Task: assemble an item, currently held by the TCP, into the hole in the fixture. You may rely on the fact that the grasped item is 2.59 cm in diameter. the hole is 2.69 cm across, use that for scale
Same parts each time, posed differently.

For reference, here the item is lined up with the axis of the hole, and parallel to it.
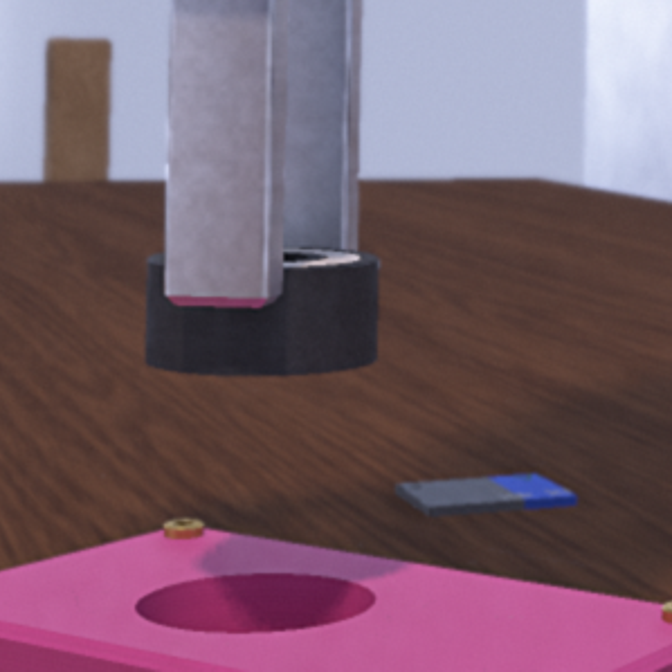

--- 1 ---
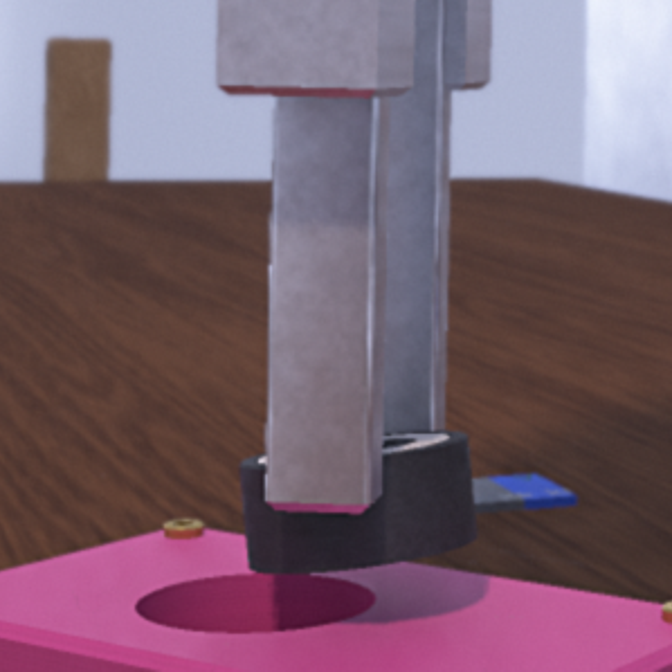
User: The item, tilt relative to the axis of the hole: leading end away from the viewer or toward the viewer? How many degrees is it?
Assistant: 5 degrees toward
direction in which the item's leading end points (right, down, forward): [0.11, 0.99, -0.06]

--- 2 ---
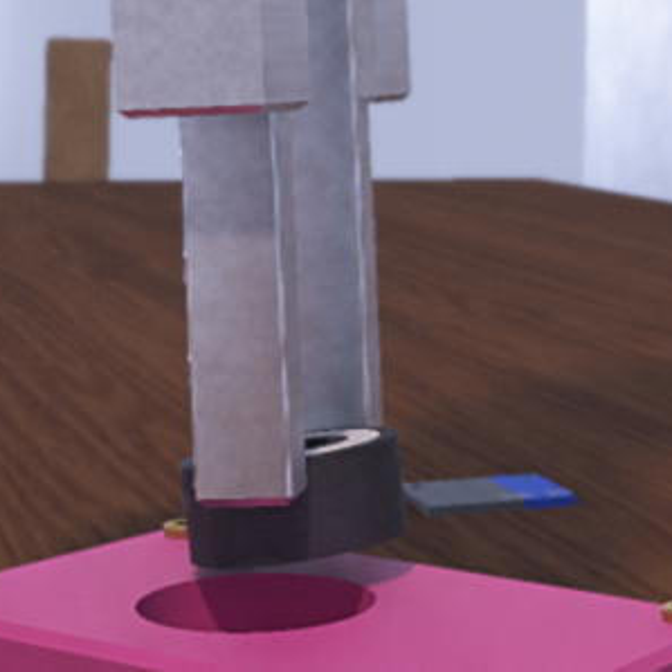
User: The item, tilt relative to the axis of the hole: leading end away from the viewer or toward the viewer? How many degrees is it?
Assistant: 3 degrees toward
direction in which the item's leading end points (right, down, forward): [0.12, 0.99, -0.02]

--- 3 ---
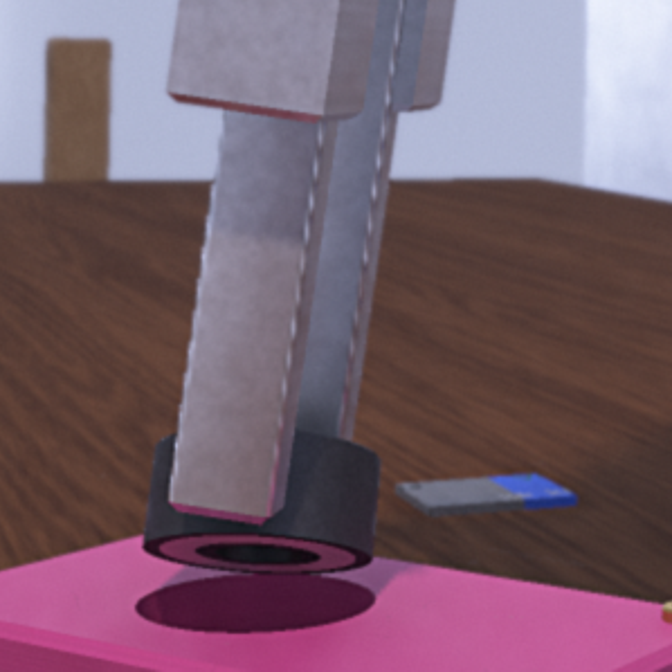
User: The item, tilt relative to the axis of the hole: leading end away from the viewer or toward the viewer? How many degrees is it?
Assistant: 23 degrees toward
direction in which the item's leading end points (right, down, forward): [-0.02, 0.92, -0.40]

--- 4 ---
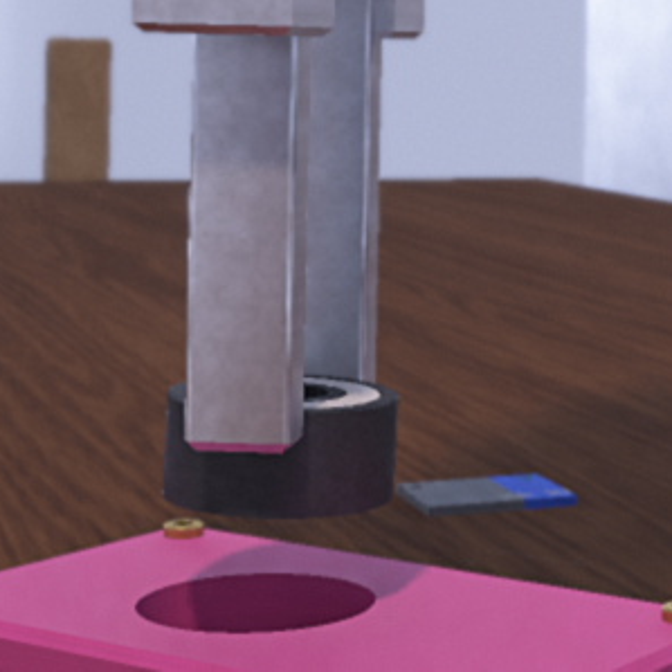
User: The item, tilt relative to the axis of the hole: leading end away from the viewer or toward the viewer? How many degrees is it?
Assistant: 0 degrees
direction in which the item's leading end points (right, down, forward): [-0.06, 1.00, 0.01]

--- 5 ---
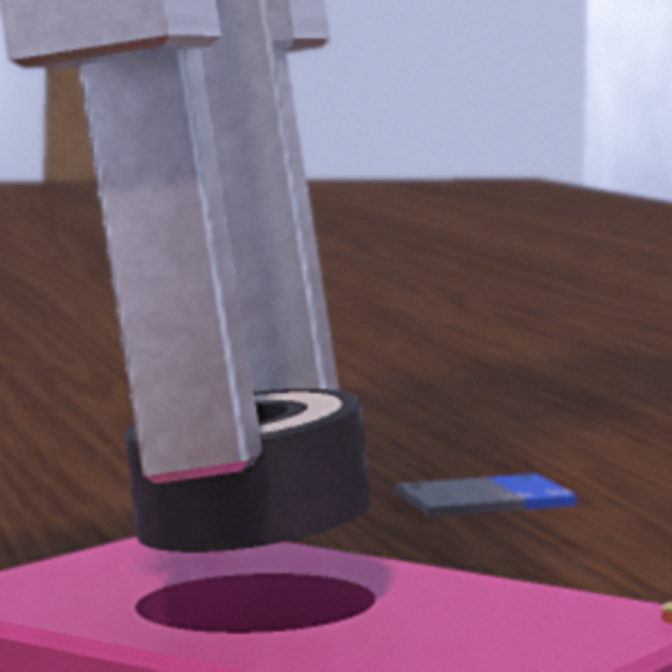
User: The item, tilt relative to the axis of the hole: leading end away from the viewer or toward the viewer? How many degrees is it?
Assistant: 2 degrees away
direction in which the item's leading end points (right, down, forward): [0.09, 0.99, 0.07]
